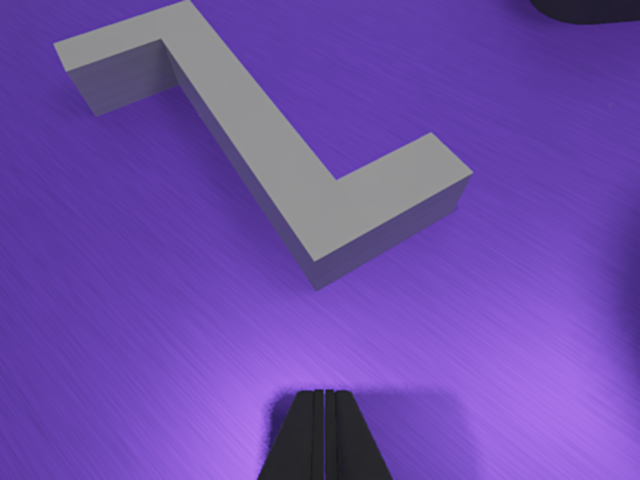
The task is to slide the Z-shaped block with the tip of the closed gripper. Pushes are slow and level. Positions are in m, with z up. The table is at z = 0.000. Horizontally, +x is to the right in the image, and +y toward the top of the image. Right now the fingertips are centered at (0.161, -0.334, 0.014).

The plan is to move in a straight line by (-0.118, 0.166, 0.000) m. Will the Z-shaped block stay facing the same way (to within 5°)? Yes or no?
No

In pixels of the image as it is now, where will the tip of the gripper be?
(67, 15)

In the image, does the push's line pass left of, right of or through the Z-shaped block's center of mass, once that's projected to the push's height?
Left of it
